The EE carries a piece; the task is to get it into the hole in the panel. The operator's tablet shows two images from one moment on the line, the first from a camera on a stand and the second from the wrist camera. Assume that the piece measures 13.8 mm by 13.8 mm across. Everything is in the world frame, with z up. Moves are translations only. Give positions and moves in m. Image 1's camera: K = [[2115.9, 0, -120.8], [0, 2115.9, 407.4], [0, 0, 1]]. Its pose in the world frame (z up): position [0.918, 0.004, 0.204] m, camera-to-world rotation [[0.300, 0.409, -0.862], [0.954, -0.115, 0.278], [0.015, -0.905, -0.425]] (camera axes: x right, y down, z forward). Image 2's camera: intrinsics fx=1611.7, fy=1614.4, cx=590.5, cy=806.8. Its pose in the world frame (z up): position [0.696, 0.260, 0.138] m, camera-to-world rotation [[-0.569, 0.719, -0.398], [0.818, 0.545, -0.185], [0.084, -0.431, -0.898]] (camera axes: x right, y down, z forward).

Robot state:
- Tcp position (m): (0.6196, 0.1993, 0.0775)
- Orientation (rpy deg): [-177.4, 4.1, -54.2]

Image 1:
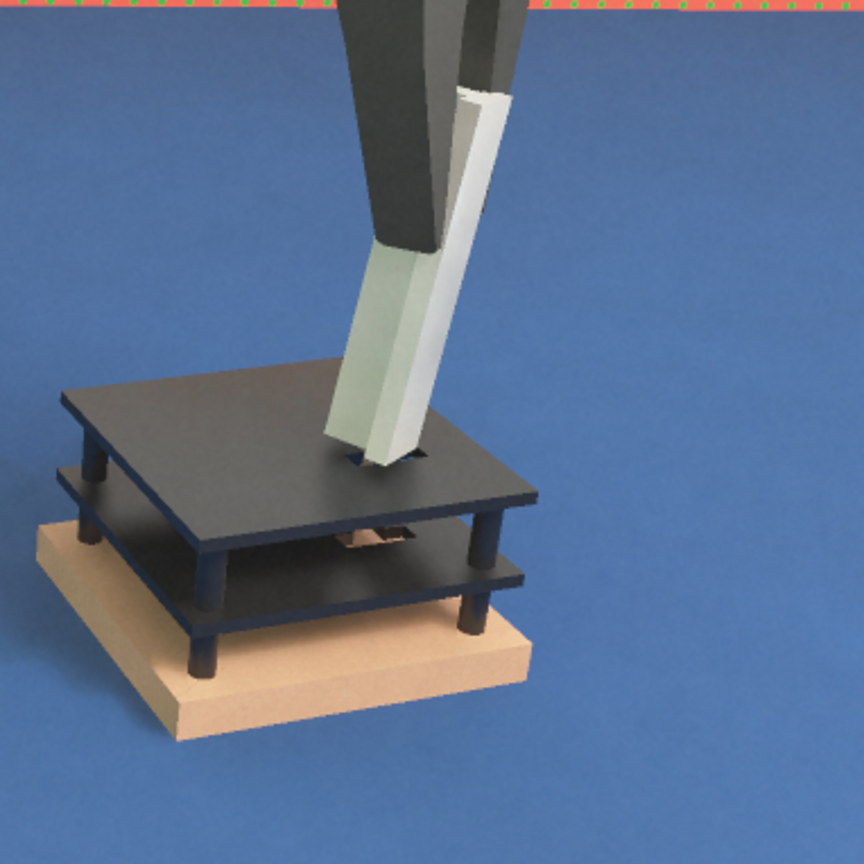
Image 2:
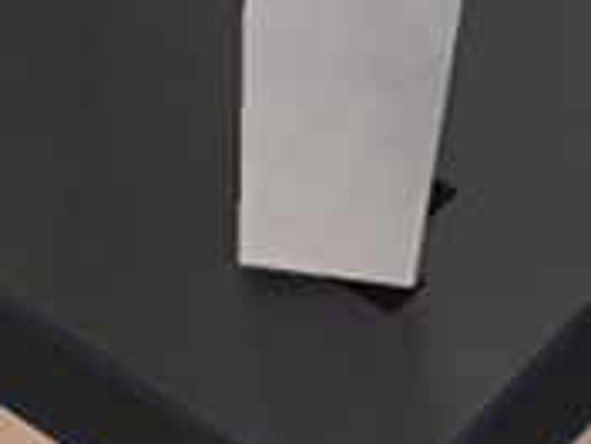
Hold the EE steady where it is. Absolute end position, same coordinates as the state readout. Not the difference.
(0.6196, 0.1993, 0.0775)
